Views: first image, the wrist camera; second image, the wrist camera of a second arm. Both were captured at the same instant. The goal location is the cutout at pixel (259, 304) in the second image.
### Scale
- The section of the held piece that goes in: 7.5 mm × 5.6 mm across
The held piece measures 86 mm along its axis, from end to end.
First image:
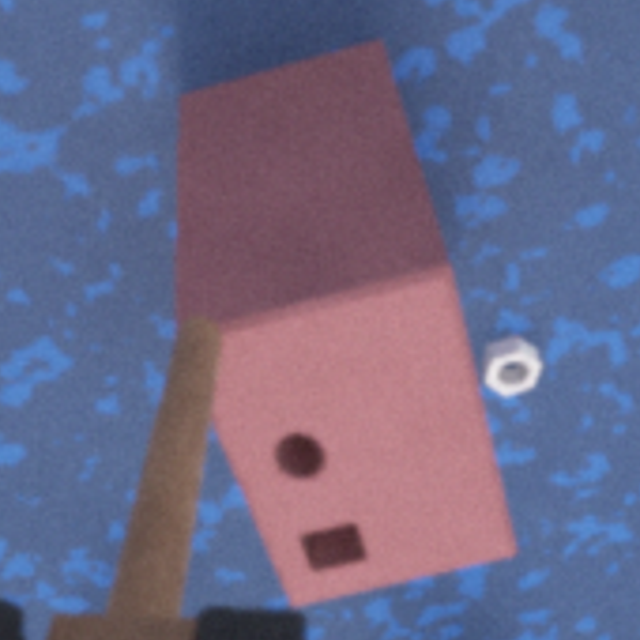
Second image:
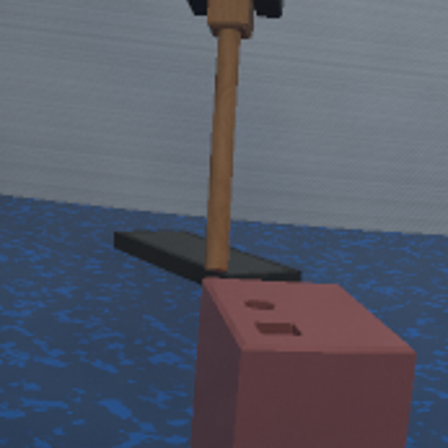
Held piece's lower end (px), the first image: (199, 343)
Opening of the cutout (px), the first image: (299, 458)
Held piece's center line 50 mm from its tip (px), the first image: (148, 591)
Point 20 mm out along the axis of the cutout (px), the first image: (312, 577)
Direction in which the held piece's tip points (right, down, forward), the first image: [0.00, -0.36, 0.93]
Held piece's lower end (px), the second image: (216, 270)
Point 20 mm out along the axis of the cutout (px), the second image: (268, 213)
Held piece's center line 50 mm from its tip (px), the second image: (227, 69)
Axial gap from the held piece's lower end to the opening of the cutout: 1.5 mm
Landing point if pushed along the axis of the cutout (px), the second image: (215, 277)
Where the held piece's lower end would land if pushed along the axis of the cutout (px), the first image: (198, 335)
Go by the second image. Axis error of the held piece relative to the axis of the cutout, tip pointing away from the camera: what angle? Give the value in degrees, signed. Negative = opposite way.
-16
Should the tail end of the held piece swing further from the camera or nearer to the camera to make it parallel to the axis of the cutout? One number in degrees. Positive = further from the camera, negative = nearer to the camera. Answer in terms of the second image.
-16
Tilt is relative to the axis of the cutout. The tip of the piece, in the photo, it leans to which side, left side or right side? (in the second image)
right
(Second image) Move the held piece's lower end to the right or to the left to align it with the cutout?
Right
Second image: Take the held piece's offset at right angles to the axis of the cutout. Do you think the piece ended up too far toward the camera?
No
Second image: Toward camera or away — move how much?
22.3 mm toward the camera.
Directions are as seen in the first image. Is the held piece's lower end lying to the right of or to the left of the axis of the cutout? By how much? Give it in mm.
Left, 11.7 mm
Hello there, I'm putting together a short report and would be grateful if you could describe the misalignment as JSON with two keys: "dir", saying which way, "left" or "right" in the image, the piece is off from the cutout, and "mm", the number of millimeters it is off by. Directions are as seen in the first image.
{"dir": "left", "mm": 11.7}
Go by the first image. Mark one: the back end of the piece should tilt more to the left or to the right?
right
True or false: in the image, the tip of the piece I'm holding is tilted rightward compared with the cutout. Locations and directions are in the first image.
True
